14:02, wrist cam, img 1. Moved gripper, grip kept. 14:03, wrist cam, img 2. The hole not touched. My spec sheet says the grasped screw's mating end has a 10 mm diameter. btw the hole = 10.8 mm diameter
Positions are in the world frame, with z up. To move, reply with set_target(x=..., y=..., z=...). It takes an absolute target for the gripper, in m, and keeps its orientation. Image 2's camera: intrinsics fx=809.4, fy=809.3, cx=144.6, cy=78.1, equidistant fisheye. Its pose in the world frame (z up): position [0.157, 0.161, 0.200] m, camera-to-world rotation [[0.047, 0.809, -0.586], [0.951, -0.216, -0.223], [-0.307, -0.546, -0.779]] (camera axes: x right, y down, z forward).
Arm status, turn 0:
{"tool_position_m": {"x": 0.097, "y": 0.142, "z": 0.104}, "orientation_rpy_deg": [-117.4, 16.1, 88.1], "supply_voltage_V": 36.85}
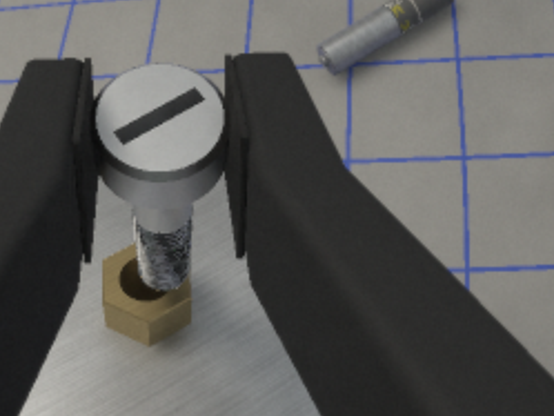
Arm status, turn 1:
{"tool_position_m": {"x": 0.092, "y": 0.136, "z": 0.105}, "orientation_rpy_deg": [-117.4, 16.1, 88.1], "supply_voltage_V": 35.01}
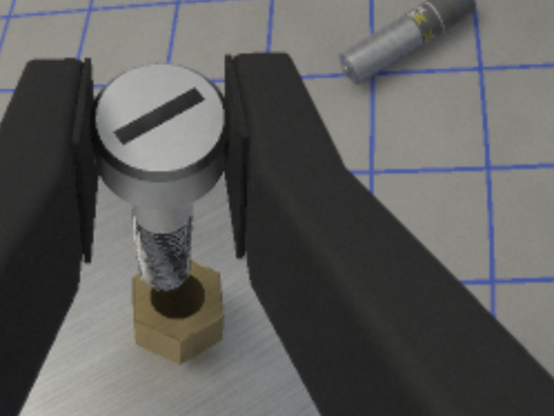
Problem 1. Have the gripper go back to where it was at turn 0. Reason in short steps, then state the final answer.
Now at {"x": 0.092, "y": 0.136, "z": 0.105}
Move by {"x": 0.005, "y": 0.006, "z": -0.001}
x: 0.092 + 0.005 = 0.097
y: 0.136 + 0.006 = 0.142
z: 0.105 - 0.001 = 0.104
So: set_target(x=0.097, y=0.142, z=0.104)
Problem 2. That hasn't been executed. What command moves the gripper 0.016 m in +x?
set_target(x=0.108, y=0.136, z=0.105)
